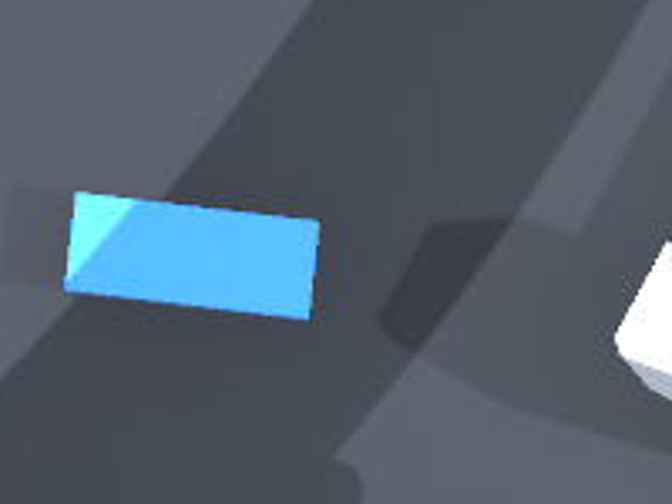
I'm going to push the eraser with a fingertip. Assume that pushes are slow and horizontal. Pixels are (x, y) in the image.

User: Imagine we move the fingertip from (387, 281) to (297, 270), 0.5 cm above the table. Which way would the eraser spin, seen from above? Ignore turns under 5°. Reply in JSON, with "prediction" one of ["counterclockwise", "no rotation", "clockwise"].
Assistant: {"prediction": "no rotation"}
